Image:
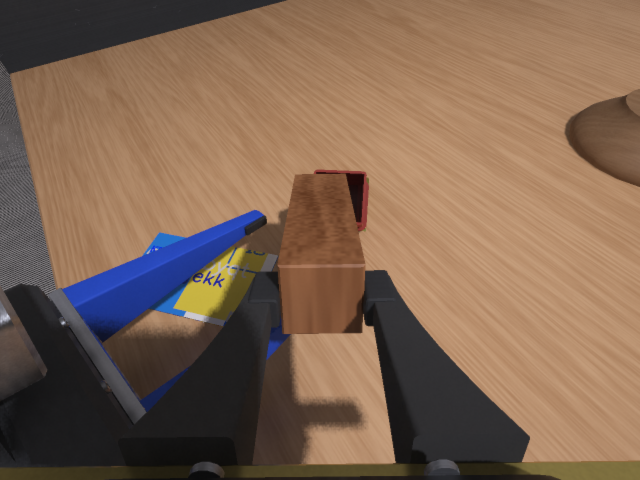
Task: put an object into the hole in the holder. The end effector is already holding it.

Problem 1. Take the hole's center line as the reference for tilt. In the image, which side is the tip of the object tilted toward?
Left
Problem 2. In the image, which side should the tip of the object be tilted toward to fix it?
Right
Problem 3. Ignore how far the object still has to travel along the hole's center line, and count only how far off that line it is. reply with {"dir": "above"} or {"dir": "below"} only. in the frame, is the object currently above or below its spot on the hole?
{"dir": "below"}
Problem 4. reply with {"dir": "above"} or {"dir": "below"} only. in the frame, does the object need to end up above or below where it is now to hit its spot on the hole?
{"dir": "above"}
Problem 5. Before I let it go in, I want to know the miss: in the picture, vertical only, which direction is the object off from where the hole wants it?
Down
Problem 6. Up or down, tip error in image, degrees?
Up 26°
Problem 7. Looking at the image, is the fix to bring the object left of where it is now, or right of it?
The fix is to bring it right.
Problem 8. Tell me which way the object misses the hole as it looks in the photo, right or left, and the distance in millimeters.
Left, 8.2 millimeters
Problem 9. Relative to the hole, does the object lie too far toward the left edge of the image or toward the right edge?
It lies too far toward the left edge.
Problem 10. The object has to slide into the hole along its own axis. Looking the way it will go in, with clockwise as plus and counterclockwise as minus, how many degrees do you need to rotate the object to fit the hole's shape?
+3°
